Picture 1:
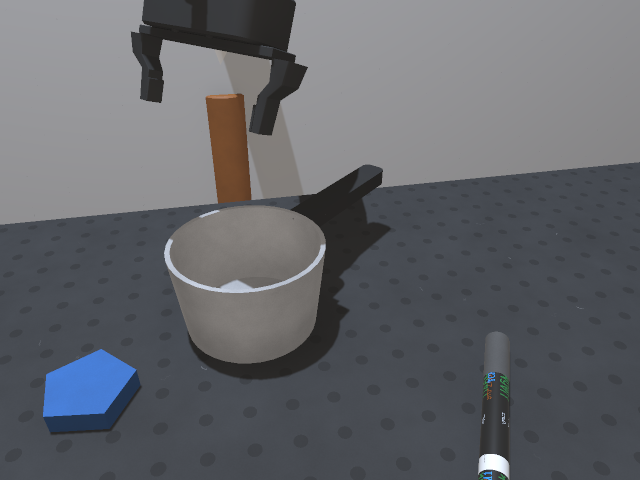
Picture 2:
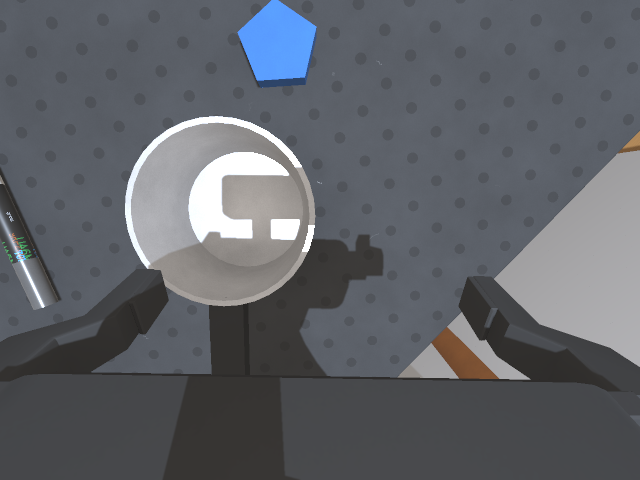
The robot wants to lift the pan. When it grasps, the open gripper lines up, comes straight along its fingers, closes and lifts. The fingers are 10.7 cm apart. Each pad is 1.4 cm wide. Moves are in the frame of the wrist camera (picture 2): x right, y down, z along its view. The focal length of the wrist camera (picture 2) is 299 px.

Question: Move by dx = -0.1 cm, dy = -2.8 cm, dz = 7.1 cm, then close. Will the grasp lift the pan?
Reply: No.

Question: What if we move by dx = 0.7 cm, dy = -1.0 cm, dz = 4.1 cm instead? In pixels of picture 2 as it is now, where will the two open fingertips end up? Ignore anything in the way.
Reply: (222, 252) and (436, 257)

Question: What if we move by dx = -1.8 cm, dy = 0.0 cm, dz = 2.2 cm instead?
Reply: (150, 277) and (396, 282)
